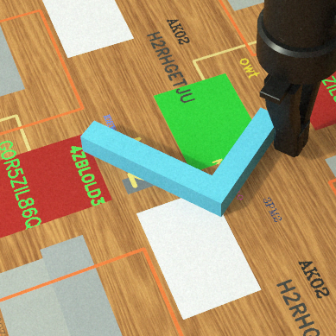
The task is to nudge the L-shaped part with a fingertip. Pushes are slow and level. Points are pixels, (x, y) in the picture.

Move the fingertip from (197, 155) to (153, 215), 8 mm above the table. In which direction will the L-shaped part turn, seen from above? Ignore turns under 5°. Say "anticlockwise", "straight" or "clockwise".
straight
